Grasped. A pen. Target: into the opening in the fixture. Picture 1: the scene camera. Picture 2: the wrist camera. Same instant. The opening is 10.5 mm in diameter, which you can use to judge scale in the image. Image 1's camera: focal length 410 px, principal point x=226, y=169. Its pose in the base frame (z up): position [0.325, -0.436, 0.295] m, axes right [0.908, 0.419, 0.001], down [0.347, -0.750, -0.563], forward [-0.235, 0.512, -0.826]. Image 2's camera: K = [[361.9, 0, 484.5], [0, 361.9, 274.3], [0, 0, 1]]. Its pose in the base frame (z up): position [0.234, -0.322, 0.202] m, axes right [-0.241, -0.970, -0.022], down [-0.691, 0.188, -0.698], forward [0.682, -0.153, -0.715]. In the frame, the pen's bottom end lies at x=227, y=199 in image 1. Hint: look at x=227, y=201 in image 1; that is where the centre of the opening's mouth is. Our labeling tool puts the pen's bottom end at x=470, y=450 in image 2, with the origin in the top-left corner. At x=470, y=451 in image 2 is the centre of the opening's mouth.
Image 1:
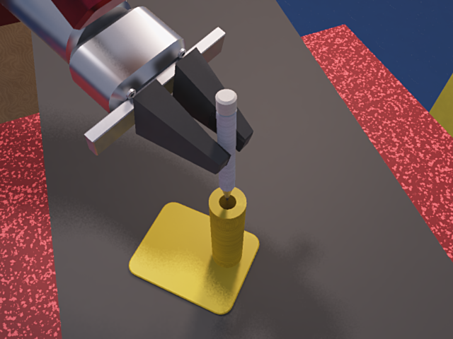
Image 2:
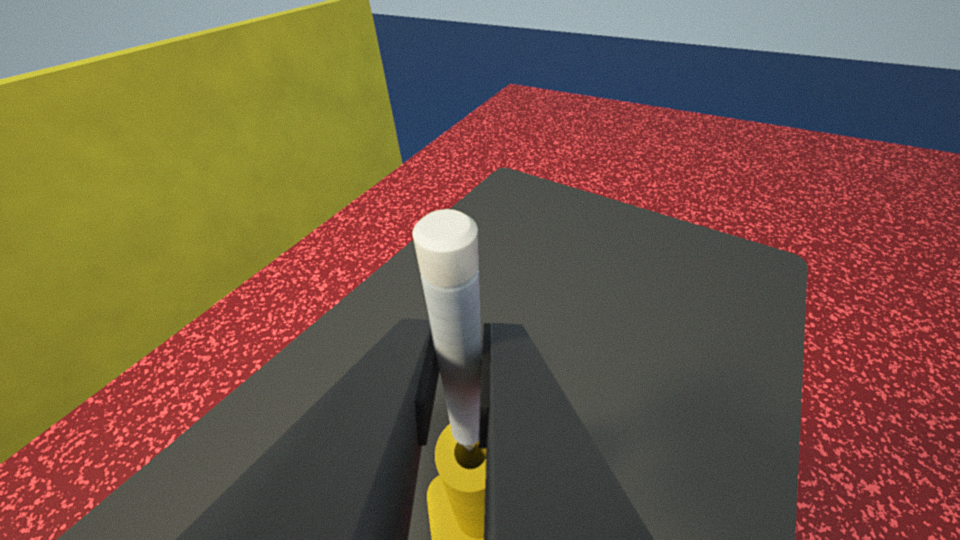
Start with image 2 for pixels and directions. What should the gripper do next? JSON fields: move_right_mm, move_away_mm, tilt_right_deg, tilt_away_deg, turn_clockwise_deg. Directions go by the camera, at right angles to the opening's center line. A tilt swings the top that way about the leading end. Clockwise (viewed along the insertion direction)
{"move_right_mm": 0.1, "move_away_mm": 0.3, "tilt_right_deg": -1, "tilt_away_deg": 0, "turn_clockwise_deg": 0}

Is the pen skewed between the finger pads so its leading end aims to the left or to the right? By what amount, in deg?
Right, 3 degrees
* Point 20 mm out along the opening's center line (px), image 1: x=227, y=184
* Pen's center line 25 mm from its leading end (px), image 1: x=227, y=177
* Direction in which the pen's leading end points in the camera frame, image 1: [0.01, 0.56, 0.83]
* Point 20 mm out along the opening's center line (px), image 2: x=467, y=426
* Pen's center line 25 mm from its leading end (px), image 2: x=466, y=416
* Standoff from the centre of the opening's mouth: 2.1 mm
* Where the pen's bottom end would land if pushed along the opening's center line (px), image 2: x=470, y=452
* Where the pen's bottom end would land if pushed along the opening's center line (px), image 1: x=227, y=201
